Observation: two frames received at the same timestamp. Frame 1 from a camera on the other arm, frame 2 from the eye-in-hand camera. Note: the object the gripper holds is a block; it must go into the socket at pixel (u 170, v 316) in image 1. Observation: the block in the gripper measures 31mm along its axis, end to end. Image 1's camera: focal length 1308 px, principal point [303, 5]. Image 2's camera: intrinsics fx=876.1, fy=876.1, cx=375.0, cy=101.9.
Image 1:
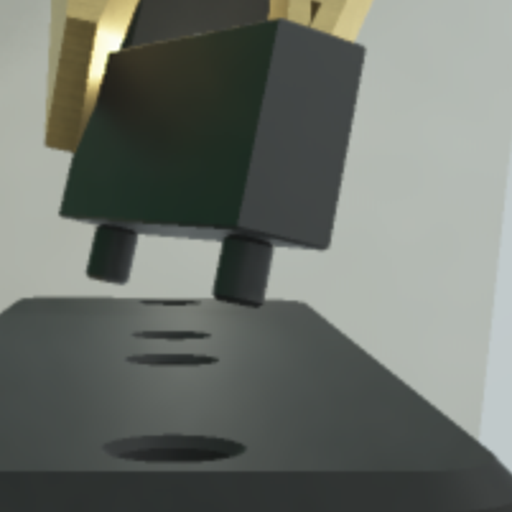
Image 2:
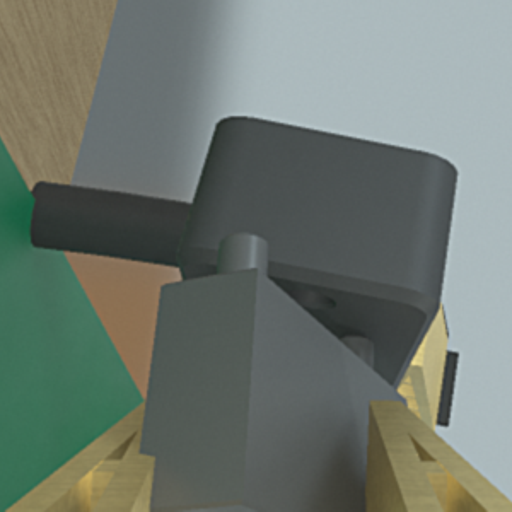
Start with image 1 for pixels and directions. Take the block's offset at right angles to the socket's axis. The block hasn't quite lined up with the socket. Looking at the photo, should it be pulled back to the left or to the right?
It should be pulled back to the right.

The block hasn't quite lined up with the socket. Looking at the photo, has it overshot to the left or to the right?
It has overshot to the left.

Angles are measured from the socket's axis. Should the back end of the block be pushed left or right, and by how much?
Left, 10°

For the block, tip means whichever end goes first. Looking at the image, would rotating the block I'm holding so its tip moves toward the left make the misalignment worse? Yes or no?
Yes

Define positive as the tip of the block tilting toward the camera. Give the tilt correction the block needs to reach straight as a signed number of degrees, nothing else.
-5

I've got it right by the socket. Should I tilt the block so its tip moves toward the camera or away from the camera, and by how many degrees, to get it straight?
Tip away from the camera, 5°

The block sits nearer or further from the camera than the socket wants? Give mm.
Further, 21.8 mm.

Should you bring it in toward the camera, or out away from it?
In toward the camera
